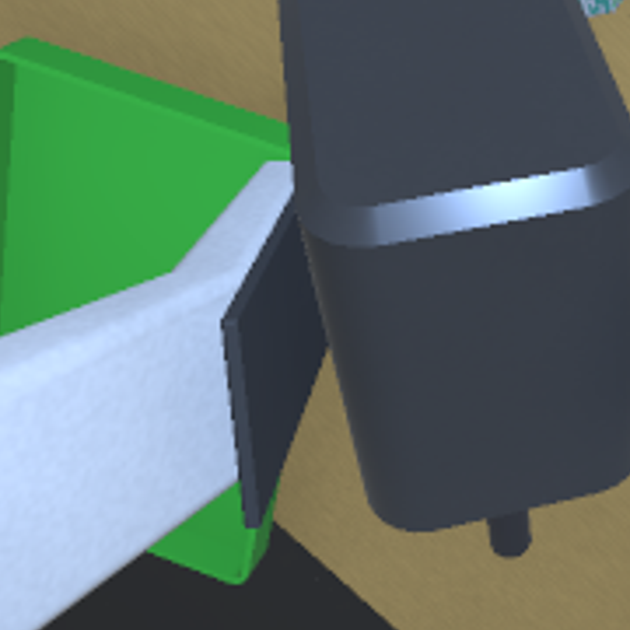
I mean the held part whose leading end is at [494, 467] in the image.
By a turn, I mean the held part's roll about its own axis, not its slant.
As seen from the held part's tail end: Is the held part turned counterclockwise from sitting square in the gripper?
Yes
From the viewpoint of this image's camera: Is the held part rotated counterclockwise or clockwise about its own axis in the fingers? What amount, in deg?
13.8 degrees counterclockwise
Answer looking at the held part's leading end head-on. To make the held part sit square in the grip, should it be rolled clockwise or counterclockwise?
Counterclockwise
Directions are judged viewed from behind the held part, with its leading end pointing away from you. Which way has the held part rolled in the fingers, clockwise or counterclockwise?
Counterclockwise
